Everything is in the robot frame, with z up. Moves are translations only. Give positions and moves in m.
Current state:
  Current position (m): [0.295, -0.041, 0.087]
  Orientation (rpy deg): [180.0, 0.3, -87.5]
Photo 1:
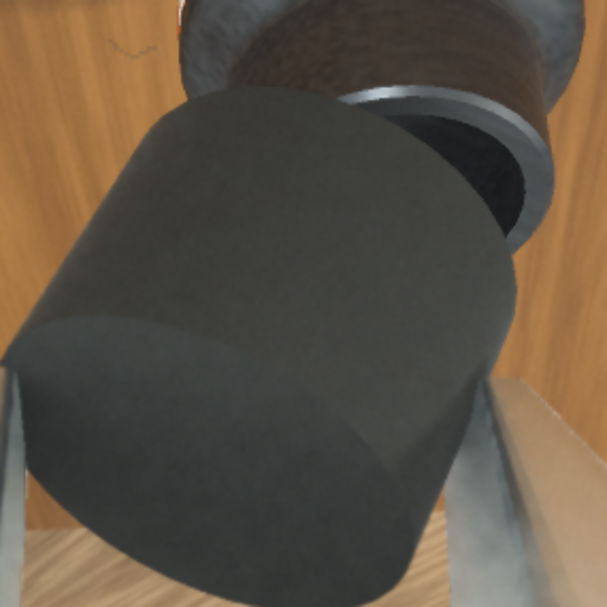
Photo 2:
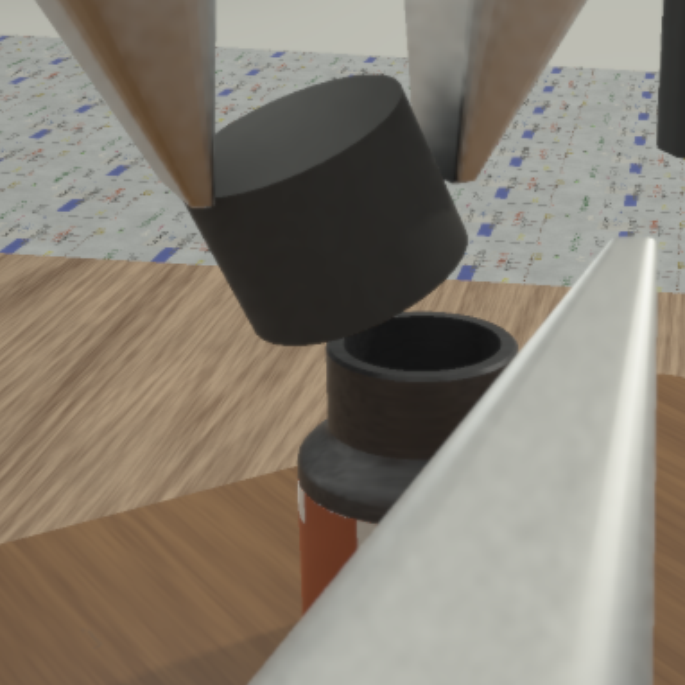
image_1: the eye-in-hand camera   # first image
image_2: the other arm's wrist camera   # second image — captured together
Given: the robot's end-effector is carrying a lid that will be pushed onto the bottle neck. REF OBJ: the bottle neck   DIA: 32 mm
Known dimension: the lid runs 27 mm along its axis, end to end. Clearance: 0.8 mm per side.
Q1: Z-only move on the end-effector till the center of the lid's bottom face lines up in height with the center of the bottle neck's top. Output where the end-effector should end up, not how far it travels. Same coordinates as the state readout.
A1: [0.295, -0.041, 0.077]

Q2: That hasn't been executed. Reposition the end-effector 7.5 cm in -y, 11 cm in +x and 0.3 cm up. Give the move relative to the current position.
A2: [0.110, -0.075, 0.003]
